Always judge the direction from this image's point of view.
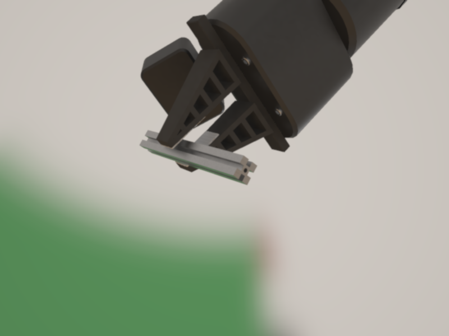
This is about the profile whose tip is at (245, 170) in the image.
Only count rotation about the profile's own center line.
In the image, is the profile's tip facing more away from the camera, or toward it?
Toward
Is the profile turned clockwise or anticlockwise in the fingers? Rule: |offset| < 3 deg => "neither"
Anticlockwise
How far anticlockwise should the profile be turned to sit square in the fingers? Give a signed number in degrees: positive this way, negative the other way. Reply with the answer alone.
-17
